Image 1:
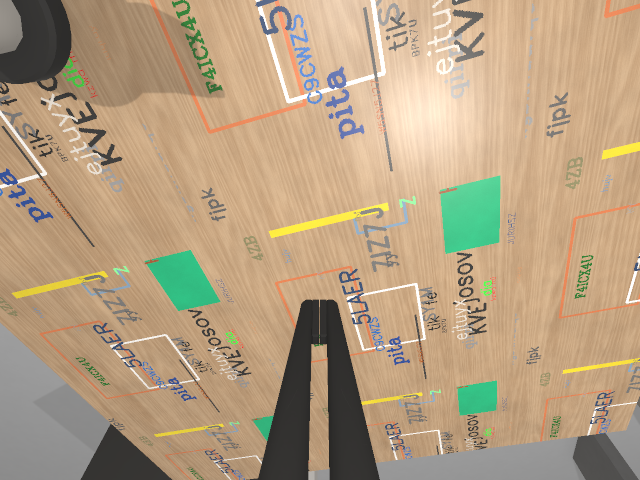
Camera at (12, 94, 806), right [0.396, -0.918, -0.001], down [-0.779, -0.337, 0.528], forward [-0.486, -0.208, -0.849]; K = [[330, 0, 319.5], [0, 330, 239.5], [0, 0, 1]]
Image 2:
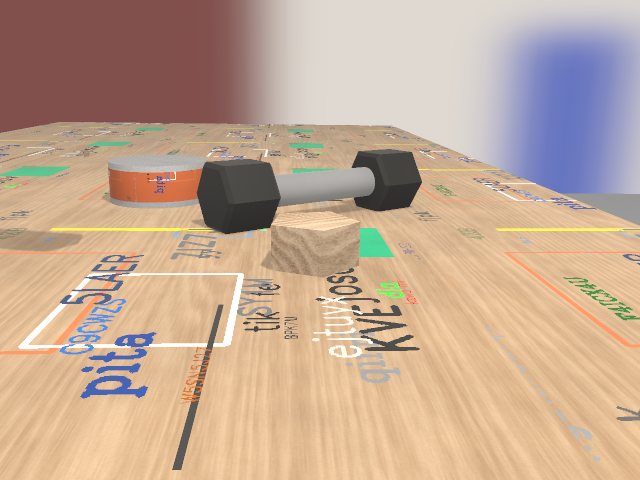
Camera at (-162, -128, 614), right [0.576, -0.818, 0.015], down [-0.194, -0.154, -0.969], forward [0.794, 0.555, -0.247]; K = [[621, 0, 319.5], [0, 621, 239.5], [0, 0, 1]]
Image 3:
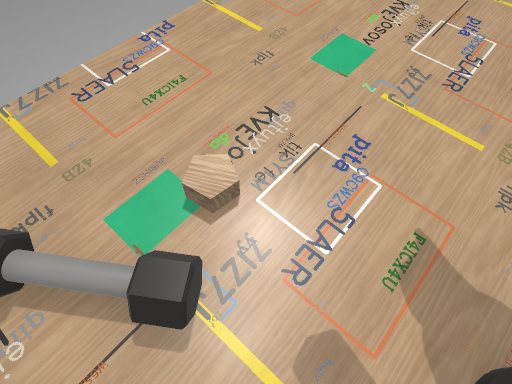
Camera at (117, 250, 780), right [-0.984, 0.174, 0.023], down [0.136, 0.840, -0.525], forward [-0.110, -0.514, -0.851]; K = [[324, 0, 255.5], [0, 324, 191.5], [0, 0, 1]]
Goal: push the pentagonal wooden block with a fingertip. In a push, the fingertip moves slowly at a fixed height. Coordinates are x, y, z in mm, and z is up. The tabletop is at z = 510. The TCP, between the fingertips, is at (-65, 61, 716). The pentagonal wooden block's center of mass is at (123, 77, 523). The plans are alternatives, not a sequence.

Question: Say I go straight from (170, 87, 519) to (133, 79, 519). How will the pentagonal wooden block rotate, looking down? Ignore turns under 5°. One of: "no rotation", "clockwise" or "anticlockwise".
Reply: no rotation

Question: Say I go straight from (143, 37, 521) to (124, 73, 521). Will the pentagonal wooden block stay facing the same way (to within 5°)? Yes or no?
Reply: Yes

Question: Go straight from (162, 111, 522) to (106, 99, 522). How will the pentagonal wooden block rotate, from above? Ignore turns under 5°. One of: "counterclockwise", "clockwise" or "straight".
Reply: counterclockwise

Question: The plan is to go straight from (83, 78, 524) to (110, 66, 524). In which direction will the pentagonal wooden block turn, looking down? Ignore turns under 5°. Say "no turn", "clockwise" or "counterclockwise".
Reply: counterclockwise

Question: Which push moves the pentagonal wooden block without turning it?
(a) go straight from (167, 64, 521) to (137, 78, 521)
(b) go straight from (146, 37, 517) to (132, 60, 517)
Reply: (b)
